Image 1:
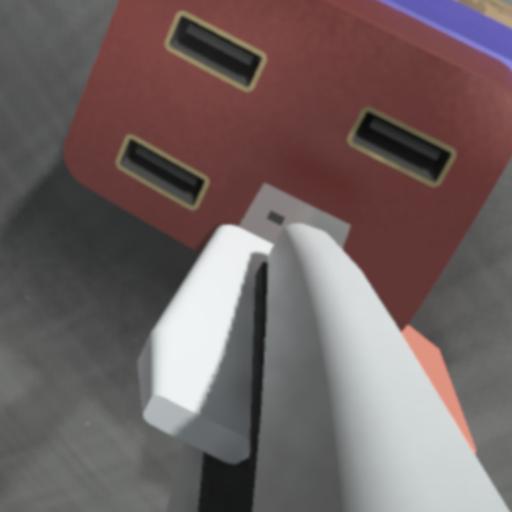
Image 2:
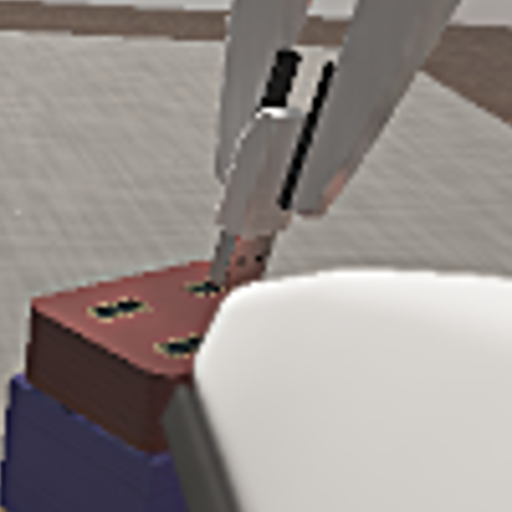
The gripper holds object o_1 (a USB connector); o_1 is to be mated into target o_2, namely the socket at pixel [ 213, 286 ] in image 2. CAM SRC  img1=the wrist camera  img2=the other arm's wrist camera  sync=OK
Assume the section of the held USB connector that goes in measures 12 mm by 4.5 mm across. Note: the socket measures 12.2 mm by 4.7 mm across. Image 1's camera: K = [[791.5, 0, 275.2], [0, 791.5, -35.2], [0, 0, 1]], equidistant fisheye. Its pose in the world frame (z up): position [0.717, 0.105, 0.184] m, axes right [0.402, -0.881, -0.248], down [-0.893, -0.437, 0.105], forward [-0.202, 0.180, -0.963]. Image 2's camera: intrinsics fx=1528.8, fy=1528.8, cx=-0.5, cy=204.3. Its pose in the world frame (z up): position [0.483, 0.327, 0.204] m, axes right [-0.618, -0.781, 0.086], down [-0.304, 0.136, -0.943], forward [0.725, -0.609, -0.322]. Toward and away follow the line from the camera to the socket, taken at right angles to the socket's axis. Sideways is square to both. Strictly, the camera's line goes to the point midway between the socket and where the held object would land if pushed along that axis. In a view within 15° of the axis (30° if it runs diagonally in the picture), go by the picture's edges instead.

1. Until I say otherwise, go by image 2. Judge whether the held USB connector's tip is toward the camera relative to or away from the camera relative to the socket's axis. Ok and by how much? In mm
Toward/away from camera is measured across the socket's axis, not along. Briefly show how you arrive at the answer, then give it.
Image 2: leading end at (234, 280), socket at (213, 286)
Image 1: leading end at (300, 216), socket at (401, 147)
Let g be the gap along the axis, d the offset away from image 2's camera, and s the offset to the right in image 2
s ≈ 4.0 mm
In image 2 it looks 1.9 mm out along the axis: 0.93 g + 0.36 d = 1.9
In image 1 it looks -9.4 mm across the axis (right is positive): 0.87 d + 0.5 s = -9.4
Solving: g = 7.1 mm, d = -13.1 mm
Answer: Toward, 13.1 mm

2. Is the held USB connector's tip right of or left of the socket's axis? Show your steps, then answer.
Leading end at (234, 280), socket at (213, 286)
Gap along the axis ≈ 7.0 mm
Pushed straight in, it lands at (229, 312)
Its miss has a component of 19.9 px right
Scale that way ≈ 4.92 px/mm
Offset = 19.9 / 4.92 = 4.0 mm
Answer: Right

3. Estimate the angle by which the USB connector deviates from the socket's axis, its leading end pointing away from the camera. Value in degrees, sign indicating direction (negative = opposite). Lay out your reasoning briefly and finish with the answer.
If it were straight, the USB connector would be seen about 69° from end-on
It's seen about 66° from end-on
Its tail end leans 69 - 66 = 3° toward the camera, so its leading end points away from the camera
Answer: 3

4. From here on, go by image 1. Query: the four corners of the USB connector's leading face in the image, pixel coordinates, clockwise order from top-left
(264, 181), (351, 224), (336, 249), (251, 207)

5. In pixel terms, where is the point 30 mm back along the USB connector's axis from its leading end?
(221, 381)

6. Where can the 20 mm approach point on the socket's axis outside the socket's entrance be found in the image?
(382, 209)

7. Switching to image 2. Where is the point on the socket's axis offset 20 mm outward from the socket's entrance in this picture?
(225, 196)

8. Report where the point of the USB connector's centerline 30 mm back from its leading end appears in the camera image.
(276, 144)

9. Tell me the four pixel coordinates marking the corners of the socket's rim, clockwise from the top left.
(184, 287), (225, 277), (241, 285), (200, 295)

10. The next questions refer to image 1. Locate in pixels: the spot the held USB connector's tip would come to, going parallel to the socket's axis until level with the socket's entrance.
(312, 194)

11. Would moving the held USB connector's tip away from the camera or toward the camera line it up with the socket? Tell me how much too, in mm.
Toward, 11.1 mm

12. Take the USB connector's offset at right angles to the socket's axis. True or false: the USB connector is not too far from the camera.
False
